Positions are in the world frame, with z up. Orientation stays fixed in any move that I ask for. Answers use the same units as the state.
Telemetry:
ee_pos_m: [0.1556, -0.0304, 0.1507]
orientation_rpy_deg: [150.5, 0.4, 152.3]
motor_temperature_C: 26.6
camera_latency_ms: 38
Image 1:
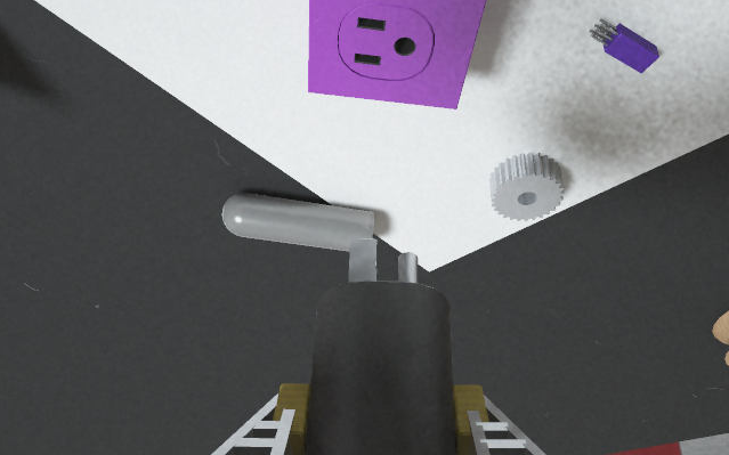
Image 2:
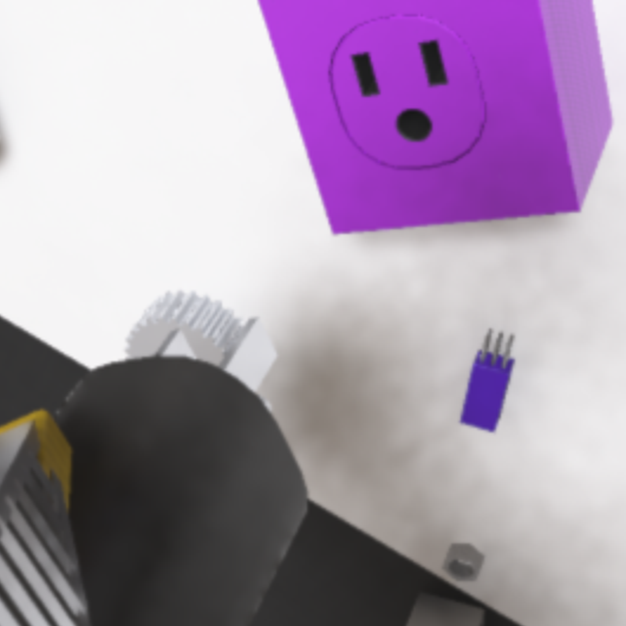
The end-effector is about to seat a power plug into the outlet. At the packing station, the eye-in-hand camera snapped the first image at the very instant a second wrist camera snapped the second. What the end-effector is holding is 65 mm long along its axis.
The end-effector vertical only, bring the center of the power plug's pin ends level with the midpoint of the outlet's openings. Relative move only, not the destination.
[0.0000, 0.0000, -0.0797]
